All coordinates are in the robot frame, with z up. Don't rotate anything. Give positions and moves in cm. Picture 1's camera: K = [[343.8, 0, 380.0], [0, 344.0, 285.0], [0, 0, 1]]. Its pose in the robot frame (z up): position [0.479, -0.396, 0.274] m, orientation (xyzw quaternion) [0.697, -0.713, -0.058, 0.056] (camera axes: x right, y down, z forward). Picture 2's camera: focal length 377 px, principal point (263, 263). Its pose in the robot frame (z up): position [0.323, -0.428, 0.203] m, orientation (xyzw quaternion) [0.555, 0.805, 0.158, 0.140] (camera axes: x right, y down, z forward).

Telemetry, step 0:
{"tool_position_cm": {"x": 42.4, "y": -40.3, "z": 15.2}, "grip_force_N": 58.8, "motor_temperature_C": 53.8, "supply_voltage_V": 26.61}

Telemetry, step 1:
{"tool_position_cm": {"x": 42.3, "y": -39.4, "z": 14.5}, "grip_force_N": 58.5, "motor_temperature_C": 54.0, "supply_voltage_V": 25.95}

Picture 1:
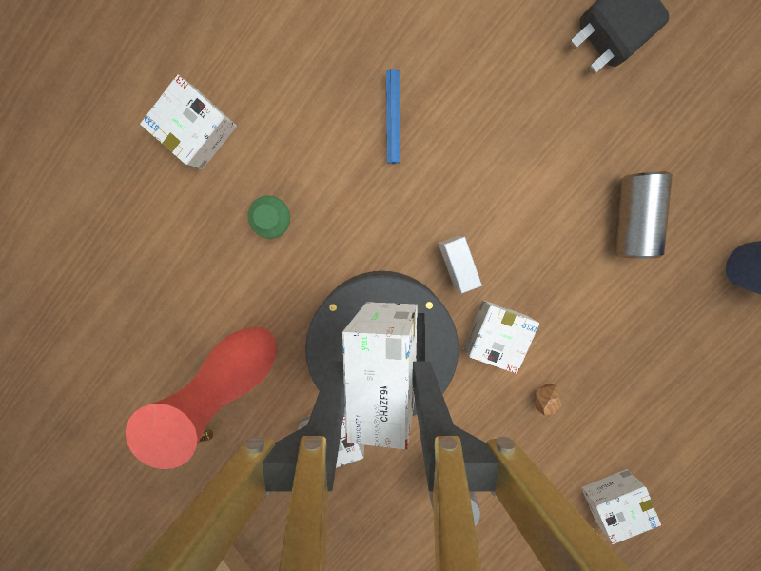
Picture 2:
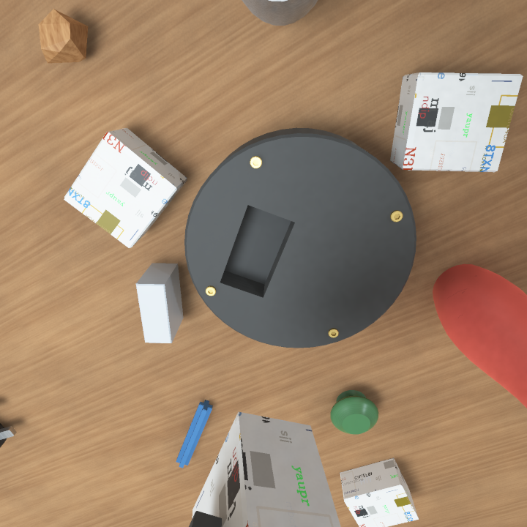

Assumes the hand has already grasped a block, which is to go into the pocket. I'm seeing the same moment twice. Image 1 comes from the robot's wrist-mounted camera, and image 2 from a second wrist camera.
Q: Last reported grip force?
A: 58.5 N
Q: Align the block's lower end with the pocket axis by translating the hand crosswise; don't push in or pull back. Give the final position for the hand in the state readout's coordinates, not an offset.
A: {"x": 39.4, "y": -40.9, "z": 14.5}
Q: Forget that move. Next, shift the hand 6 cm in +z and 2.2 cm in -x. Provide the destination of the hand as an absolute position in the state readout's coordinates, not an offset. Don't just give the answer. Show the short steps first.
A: Now at {"x": 42.3, "y": -39.4, "z": 14.5}
Move by {"x": -2.2, "y": 0.0, "z": 6.0}
x: 42.3 - 2.2 = 40.1
y: -39.4 + 0.0 = -39.4
z: 14.5 + 6.0 = 20.5
Answer: {"x": 40.1, "y": -39.4, "z": 20.5}
